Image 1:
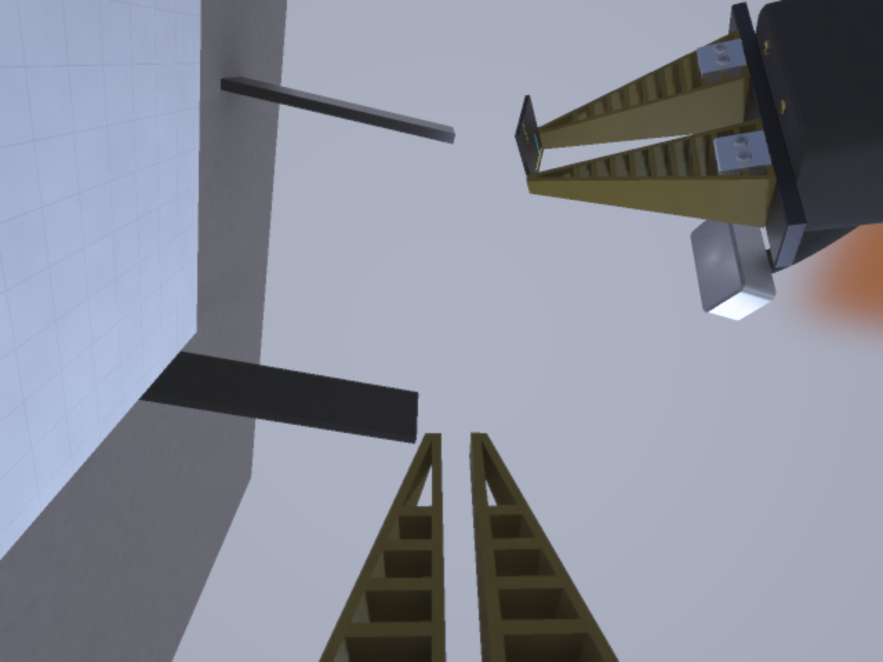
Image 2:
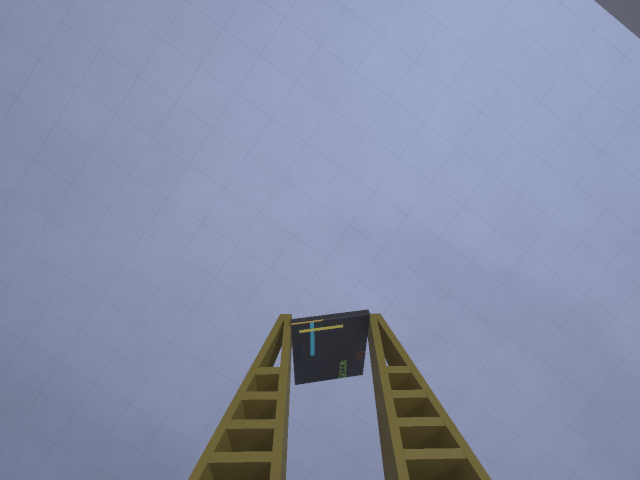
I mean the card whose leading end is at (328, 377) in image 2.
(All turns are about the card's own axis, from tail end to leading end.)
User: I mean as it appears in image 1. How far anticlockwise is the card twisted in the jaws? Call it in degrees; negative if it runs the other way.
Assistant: -9

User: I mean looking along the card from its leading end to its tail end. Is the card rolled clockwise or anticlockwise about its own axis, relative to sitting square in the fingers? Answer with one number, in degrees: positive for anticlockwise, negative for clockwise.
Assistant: -9

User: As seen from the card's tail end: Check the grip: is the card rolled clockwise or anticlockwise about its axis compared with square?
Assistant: anticlockwise

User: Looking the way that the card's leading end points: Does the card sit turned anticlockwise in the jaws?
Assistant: yes

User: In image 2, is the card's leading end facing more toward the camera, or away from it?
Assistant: away

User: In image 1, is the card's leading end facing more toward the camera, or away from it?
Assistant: toward
